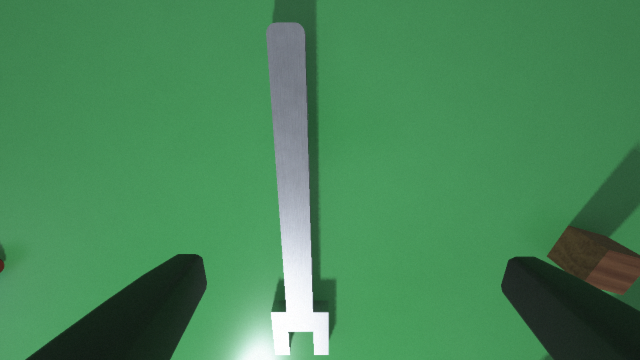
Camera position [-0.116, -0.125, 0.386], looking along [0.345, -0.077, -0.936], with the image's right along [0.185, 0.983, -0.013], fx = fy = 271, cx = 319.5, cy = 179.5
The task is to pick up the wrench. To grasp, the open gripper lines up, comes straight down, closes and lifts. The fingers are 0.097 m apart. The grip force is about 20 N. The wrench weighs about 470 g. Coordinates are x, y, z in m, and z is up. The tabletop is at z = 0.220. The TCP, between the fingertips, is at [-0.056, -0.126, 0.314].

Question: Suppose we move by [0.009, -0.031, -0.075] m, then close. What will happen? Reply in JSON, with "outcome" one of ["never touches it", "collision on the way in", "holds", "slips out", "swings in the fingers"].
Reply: {"outcome": "never touches it"}

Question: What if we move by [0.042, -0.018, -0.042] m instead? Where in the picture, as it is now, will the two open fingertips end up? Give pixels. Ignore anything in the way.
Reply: [230, 287] and [414, 288]
